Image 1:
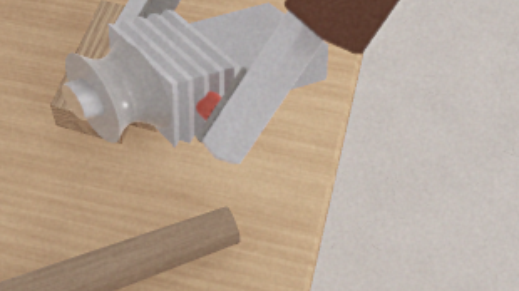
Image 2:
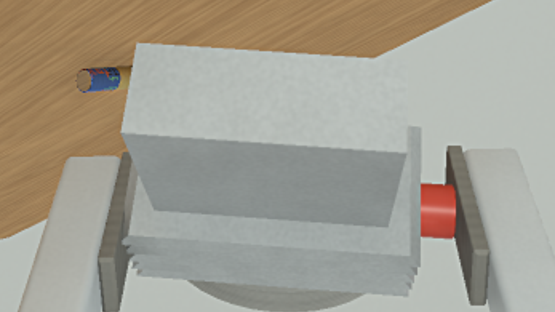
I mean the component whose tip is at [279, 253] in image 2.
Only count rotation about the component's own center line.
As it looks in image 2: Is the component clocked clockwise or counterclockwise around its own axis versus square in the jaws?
Clockwise
